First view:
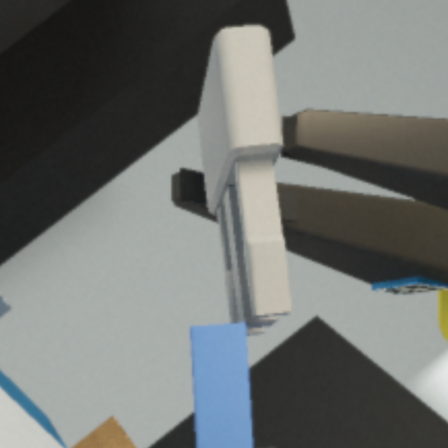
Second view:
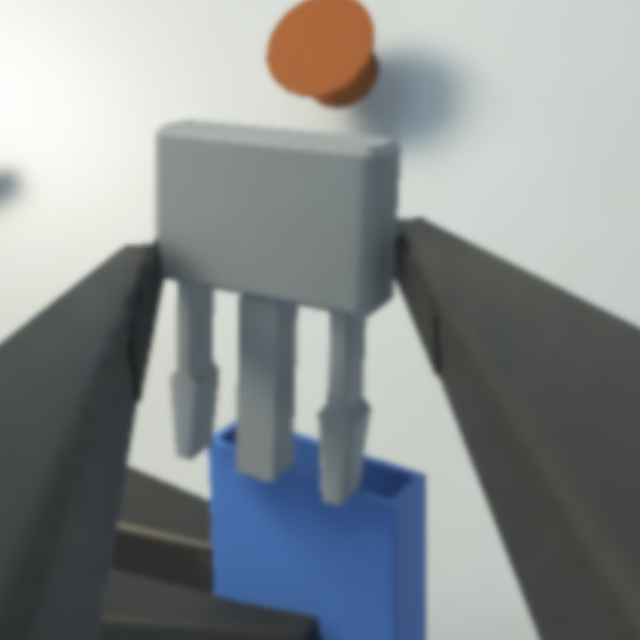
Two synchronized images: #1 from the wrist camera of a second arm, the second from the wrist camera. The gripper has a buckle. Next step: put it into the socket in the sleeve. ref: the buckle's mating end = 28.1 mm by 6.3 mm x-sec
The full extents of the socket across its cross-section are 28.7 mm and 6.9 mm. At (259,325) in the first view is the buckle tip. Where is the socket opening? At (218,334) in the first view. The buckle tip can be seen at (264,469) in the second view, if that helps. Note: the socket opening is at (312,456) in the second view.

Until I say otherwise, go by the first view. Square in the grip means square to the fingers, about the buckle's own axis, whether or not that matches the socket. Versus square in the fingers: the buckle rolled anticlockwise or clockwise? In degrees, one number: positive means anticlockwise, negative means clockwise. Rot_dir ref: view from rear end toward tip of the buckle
-28.5
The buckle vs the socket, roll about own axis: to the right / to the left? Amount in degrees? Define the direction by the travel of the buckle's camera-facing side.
Right, 7.9°
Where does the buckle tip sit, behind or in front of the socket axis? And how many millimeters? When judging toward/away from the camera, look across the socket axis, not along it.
In front, 2.5 mm
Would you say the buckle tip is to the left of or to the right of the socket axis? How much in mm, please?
Right, 7.7 mm
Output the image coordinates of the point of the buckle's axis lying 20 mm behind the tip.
(245,217)
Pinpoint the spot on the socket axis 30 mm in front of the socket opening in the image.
(209,174)
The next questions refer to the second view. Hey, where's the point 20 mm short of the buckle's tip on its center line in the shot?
(268,330)
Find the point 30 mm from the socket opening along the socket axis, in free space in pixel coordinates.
(306,253)
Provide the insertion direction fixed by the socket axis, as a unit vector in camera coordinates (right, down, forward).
[0.05, 0.97, 0.24]
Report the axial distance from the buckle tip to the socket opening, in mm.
0.8 mm
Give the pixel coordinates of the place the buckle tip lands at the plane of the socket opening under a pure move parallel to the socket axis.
(264,474)
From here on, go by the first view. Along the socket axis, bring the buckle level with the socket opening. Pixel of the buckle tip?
(259,329)
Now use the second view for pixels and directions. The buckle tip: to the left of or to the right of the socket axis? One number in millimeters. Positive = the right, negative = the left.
-6.6
